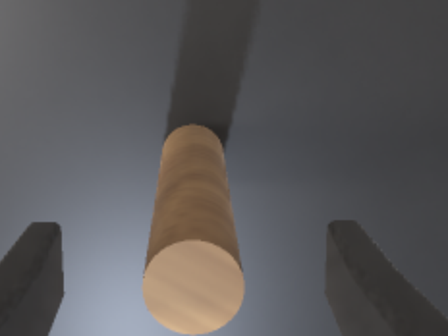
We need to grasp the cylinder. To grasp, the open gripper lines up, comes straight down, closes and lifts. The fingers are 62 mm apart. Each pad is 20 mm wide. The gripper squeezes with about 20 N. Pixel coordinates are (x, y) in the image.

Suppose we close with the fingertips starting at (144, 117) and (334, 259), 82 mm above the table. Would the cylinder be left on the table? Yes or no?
Yes
